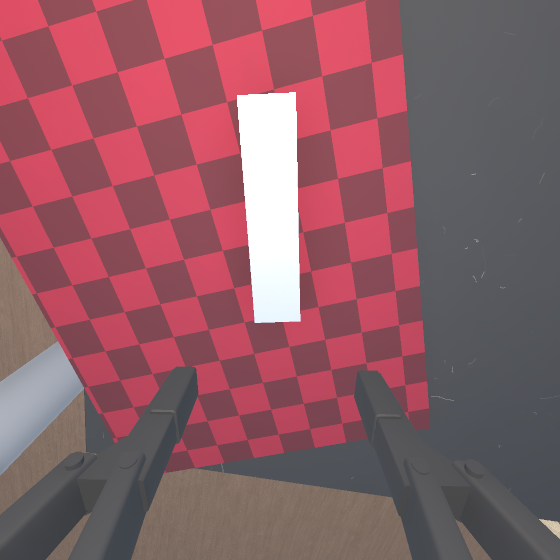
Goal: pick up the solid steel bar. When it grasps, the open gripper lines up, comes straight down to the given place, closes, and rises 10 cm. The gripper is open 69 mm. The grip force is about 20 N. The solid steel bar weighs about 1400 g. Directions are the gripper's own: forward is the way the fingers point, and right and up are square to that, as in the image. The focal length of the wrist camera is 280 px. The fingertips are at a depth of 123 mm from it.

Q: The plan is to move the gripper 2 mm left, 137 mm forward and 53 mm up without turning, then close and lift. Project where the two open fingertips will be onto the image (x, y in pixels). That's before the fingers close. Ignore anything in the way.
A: [236, 220] and [318, 222]

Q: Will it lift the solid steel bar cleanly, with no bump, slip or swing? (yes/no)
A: yes
